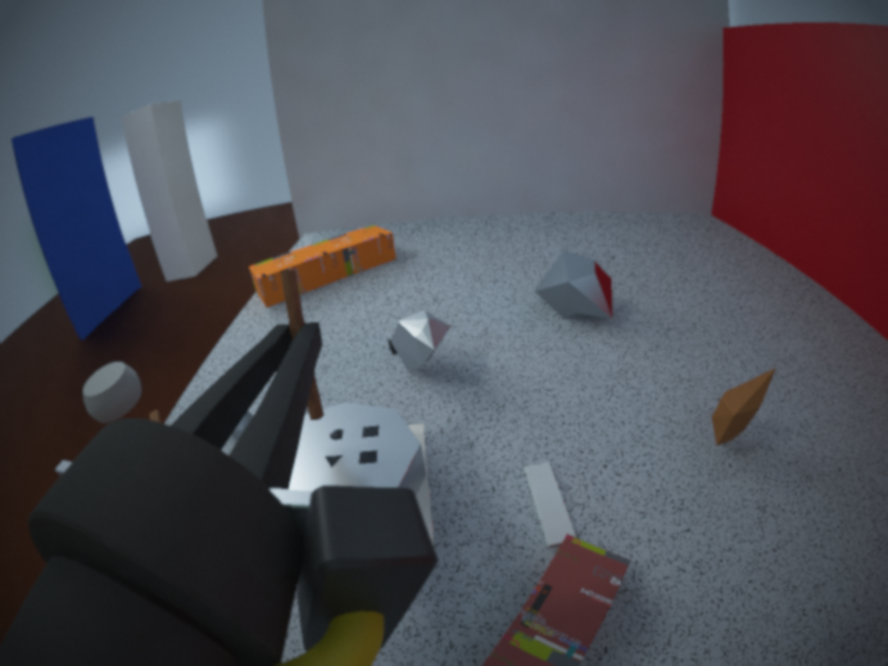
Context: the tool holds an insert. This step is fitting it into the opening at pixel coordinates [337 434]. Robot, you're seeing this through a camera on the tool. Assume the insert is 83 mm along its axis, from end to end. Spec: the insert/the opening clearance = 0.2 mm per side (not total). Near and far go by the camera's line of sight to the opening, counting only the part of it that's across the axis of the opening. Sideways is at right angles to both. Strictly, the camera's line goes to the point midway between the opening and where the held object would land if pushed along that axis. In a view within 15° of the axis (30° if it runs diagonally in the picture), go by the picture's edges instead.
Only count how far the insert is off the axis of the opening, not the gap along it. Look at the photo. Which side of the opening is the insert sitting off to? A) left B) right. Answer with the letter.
A
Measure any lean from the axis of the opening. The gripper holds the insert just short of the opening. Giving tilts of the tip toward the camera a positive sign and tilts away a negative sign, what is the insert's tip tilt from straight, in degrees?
+21°
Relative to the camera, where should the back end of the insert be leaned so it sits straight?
Toward the camera
